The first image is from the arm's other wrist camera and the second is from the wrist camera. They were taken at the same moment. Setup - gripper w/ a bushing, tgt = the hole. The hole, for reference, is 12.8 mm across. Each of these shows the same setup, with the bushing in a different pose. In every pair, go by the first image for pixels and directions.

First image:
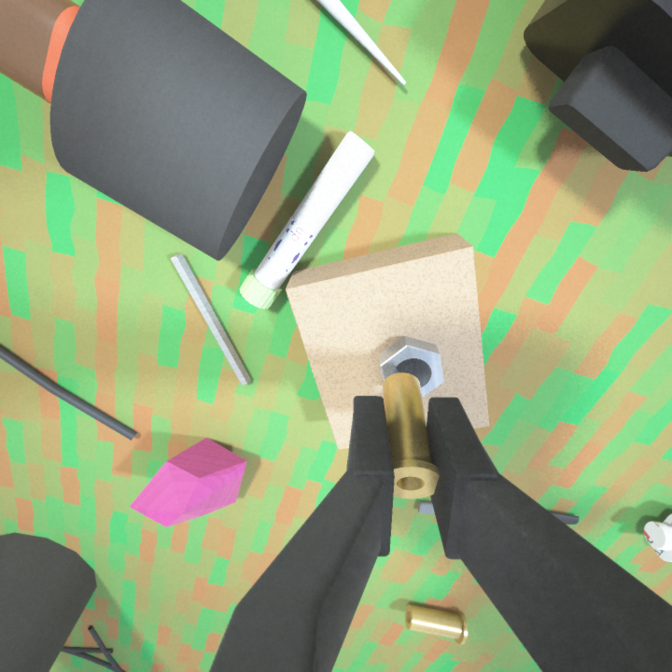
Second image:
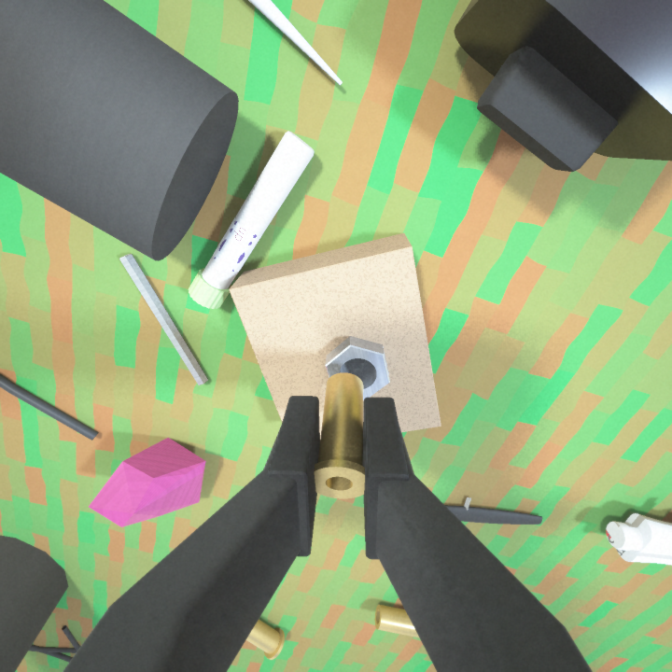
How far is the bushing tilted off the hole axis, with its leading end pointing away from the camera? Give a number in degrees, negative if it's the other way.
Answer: -12.3

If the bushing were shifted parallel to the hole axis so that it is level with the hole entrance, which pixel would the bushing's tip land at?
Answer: (399, 376)

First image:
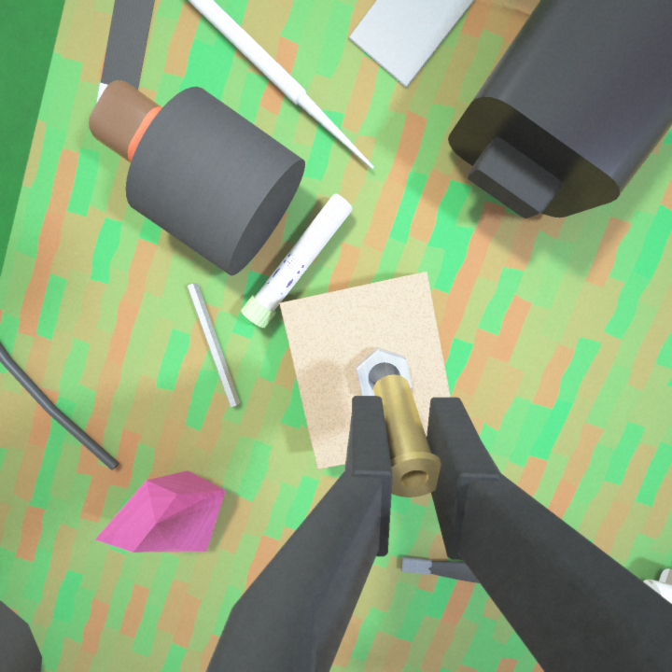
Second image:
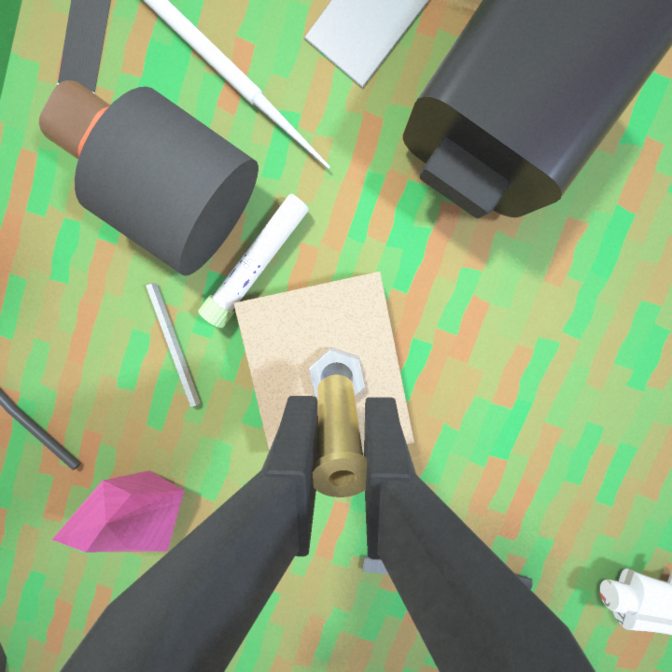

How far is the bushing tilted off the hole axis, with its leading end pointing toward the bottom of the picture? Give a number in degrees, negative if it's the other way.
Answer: -27.3

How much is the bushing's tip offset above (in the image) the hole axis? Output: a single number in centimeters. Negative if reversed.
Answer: 0.2

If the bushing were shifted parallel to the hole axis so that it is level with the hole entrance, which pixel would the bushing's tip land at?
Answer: (384, 374)
